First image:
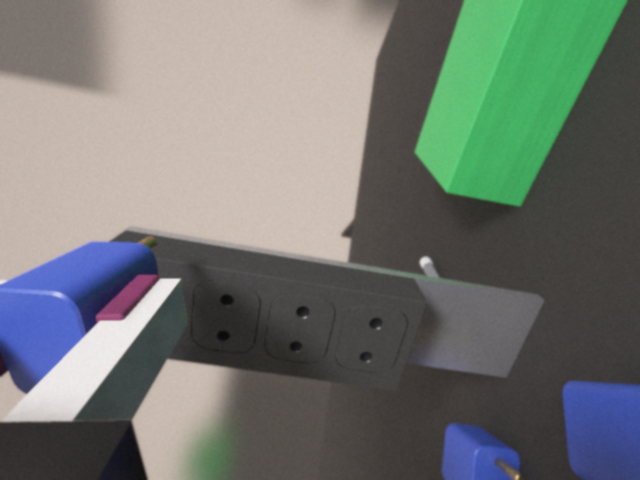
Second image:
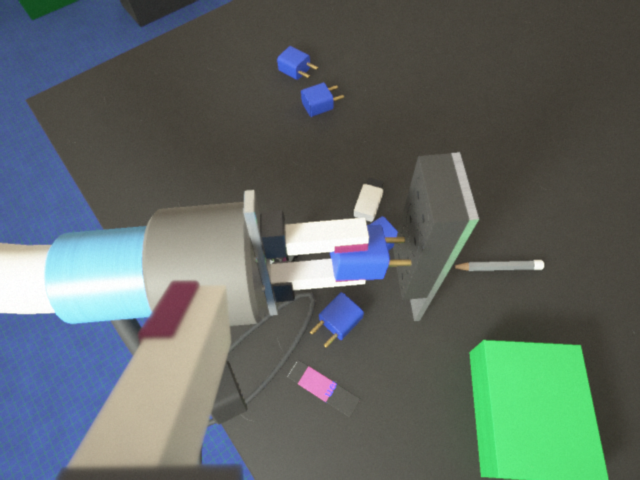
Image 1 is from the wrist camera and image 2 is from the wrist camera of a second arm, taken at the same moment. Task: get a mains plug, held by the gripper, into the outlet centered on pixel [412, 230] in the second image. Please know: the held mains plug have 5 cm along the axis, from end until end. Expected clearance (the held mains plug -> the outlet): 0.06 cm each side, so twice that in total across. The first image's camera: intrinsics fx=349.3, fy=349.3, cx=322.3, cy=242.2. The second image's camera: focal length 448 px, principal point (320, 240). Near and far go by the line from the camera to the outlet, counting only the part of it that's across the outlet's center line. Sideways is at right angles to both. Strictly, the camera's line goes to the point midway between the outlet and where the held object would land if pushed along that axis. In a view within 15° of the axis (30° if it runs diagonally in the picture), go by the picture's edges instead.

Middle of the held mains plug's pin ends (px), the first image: (156, 265)
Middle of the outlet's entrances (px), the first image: (225, 318)
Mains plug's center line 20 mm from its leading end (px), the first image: (122, 290)
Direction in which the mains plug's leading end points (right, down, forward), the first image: [0.12, -0.35, 0.93]
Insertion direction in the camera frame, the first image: [-0.02, -0.37, 0.93]
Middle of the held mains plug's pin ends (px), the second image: (407, 251)
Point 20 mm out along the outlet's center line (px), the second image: (386, 232)
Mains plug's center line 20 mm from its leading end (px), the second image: (378, 251)
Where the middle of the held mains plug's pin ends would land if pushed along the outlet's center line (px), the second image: (426, 249)
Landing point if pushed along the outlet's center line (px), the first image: (170, 251)
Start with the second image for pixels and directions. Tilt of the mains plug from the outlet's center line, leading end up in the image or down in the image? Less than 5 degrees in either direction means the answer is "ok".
ok
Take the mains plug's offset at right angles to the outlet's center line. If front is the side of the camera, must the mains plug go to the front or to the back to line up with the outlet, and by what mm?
To the back, 34.8 mm.
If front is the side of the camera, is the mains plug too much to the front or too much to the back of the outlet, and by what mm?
Too much to the front, 34.8 mm.
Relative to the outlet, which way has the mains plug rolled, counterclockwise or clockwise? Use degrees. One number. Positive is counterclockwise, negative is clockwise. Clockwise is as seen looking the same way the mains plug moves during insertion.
11
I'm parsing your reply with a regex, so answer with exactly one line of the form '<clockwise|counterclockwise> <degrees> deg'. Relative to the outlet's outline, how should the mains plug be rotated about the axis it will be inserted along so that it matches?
clockwise 11 deg
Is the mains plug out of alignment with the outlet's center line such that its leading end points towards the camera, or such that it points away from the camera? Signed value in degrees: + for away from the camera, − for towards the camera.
7
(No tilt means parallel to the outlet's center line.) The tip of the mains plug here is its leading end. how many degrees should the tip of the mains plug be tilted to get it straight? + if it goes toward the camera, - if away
+7°
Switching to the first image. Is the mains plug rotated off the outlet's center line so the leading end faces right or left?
Right
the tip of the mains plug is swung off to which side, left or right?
right
